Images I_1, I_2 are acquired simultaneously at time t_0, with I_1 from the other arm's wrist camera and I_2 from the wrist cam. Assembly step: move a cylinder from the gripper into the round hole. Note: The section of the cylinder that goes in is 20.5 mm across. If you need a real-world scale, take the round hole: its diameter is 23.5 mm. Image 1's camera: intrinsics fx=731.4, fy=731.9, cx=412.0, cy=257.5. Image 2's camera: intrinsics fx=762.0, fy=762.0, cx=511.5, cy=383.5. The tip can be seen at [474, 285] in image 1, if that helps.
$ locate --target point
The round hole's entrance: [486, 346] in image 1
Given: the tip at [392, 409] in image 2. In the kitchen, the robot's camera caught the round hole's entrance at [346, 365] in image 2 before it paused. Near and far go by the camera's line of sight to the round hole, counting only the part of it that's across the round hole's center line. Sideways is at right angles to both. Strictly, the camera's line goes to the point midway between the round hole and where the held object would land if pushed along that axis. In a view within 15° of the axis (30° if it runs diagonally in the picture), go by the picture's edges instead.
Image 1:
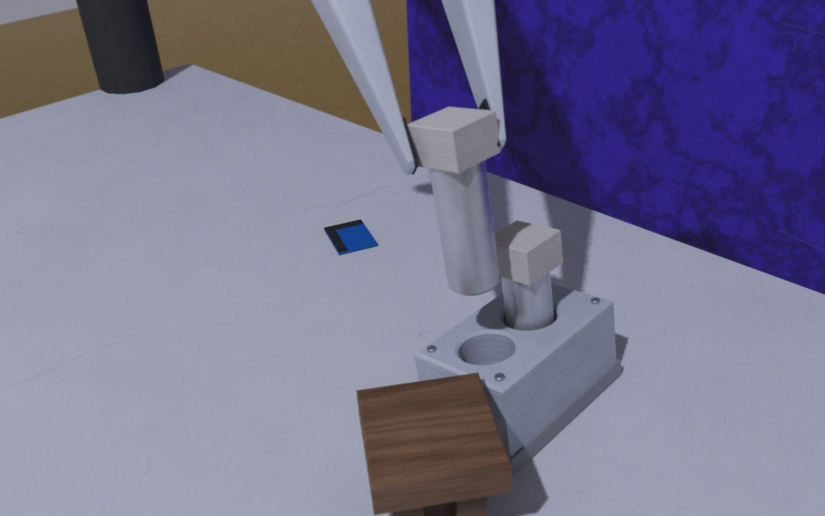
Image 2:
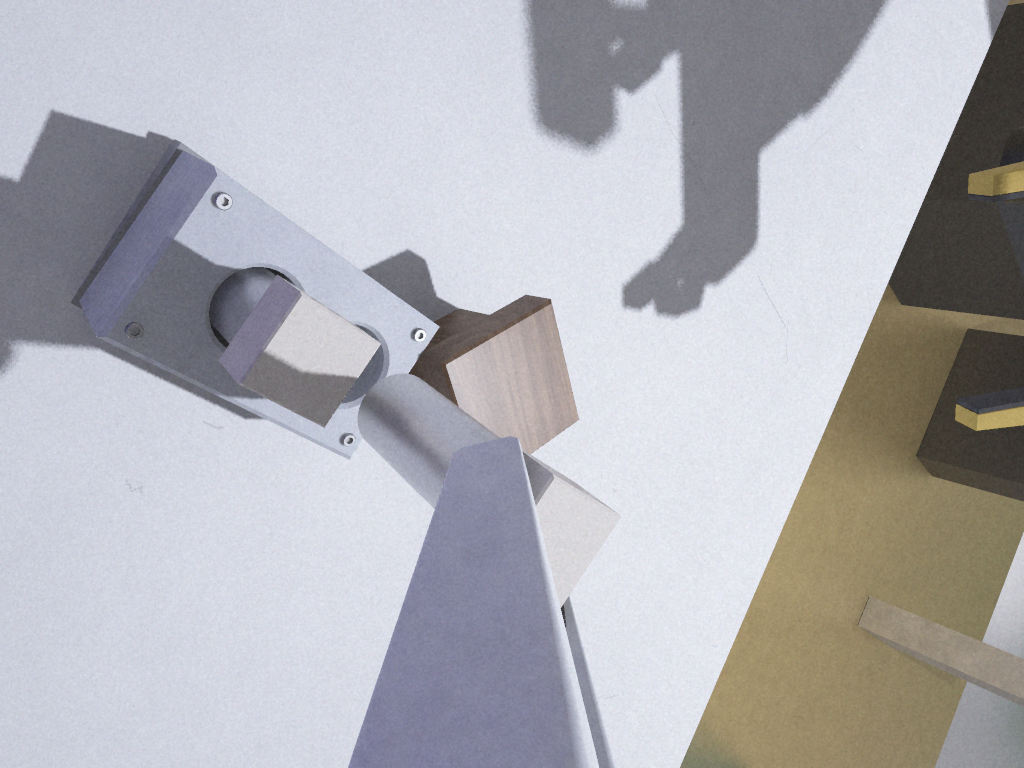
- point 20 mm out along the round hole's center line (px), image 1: [480, 304]
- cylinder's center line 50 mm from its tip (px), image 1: [457, 165]
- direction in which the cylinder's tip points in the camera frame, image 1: [0.16, 0.89, 0.43]
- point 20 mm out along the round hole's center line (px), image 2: [377, 391]
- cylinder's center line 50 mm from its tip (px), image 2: [502, 503]
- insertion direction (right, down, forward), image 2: [-0.56, -0.35, 0.75]
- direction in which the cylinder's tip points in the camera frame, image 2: [-0.56, -0.35, 0.75]
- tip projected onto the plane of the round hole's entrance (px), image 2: [346, 370]
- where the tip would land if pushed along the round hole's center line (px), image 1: [483, 346]
